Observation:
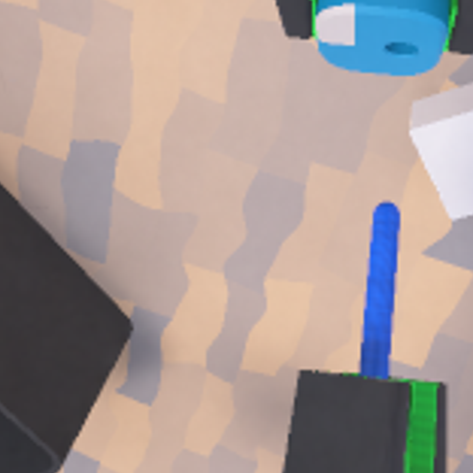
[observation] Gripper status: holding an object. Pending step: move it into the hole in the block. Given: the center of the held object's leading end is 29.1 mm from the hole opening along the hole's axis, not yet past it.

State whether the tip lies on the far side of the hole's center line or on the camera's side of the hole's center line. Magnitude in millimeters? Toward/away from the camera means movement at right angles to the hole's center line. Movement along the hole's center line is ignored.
far side, 0.4 mm
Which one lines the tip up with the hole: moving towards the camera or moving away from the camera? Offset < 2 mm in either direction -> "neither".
neither
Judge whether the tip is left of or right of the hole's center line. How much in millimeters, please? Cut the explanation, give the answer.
left, 0.3 mm
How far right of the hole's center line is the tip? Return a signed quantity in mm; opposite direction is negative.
-0.3
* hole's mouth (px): (401, 50)
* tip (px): (387, 202)
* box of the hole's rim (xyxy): [385, 43, 418, 57]
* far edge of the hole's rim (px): (401, 56)
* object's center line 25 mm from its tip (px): (375, 355)
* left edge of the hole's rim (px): (385, 49)
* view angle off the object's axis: 79°
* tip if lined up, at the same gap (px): (389, 201)
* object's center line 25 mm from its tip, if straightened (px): (375, 355)
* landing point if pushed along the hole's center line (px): (400, 51)
